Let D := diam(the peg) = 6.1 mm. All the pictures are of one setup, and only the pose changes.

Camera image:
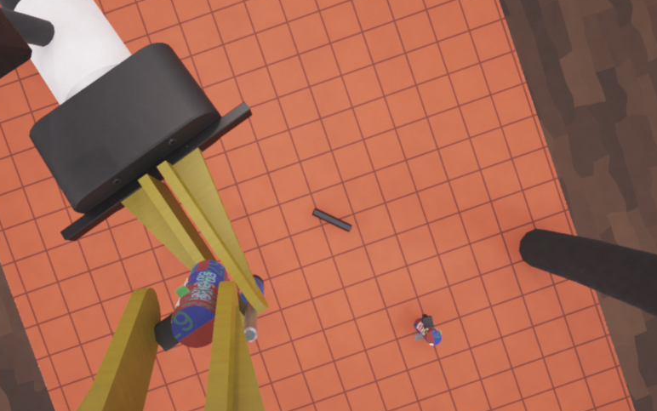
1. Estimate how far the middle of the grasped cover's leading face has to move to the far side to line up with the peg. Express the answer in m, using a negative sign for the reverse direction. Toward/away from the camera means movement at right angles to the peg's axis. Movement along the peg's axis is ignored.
0.0206
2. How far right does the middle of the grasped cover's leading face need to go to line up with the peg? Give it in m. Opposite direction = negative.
0.0218
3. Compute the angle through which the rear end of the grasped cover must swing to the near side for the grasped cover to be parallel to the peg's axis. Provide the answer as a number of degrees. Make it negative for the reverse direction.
13

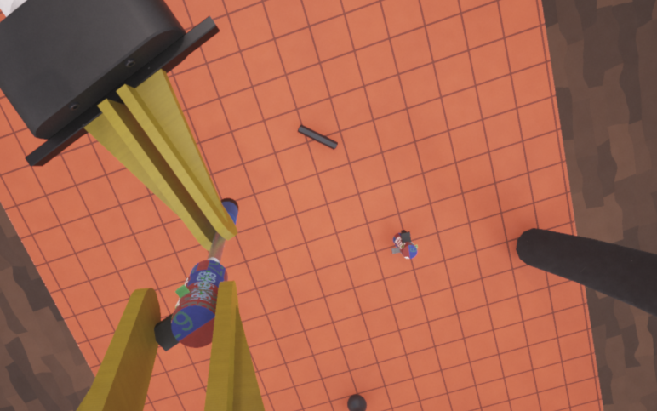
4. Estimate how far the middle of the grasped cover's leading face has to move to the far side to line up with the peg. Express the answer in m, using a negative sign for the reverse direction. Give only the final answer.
0.0000
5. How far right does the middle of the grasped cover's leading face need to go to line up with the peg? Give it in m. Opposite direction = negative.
0.0000
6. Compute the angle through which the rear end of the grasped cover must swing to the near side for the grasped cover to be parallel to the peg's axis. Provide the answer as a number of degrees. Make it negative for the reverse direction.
0

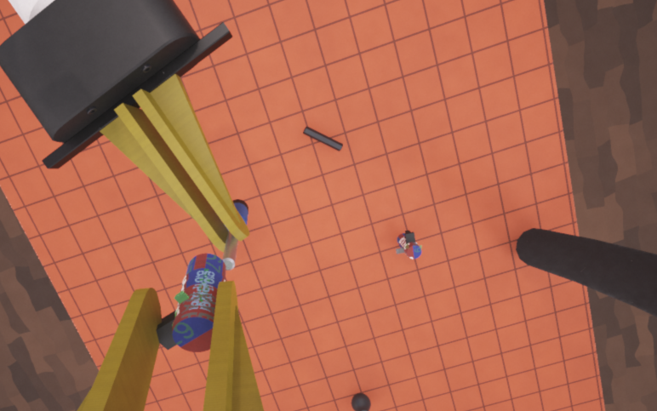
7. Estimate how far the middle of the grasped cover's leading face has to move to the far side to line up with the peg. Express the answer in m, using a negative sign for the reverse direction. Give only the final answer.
0.0039
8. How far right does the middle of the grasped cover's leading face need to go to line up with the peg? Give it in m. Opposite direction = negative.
0.0080
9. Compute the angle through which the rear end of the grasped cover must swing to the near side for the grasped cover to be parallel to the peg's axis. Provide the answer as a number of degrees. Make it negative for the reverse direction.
11

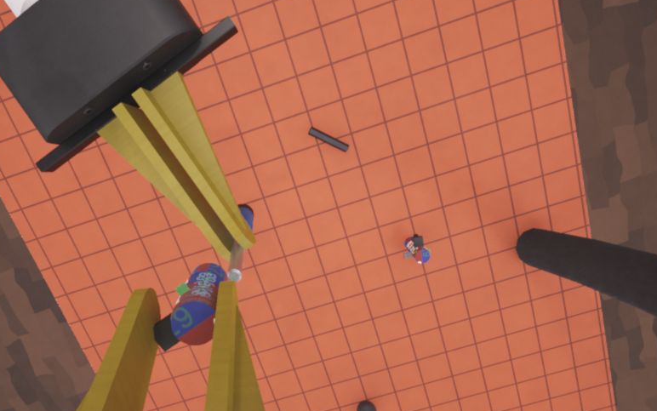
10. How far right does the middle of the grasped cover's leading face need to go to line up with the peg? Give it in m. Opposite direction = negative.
0.0095
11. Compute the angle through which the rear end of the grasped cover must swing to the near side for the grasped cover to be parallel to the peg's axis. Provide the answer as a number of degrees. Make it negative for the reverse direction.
-4
